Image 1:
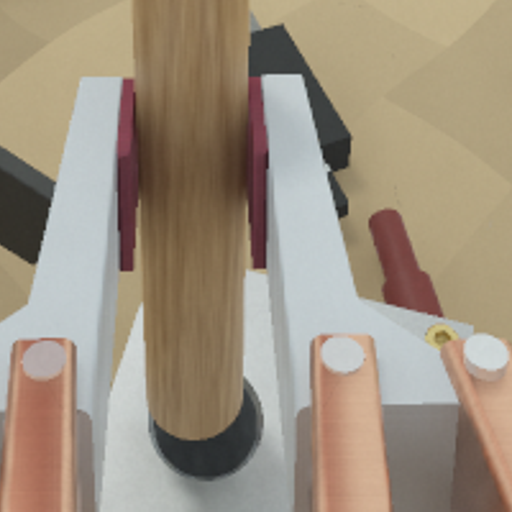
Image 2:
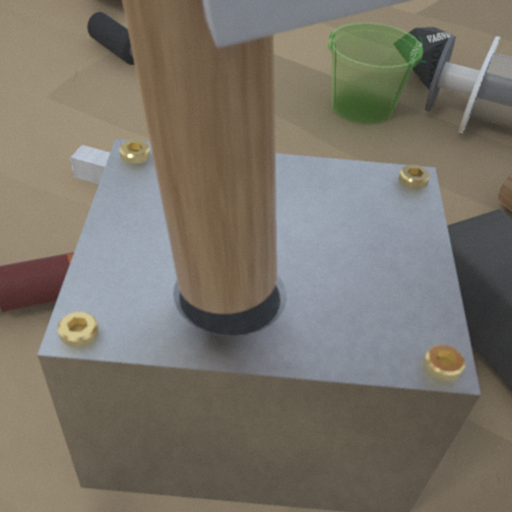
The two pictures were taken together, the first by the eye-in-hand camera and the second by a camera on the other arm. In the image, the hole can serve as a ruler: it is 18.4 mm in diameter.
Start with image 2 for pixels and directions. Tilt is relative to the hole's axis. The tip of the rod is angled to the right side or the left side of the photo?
It is angled to the right side.
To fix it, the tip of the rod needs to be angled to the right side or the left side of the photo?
It needs to be angled to the left side.
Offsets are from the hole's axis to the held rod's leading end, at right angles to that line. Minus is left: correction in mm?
0.7 mm
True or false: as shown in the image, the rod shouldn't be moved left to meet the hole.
True
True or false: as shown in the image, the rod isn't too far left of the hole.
False
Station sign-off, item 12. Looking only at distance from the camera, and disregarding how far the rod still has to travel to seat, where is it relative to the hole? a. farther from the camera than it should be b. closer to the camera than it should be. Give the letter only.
b
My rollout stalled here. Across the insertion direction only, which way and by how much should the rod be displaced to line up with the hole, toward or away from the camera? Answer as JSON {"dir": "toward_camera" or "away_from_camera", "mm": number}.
{"dir": "away_from_camera", "mm": 2.2}
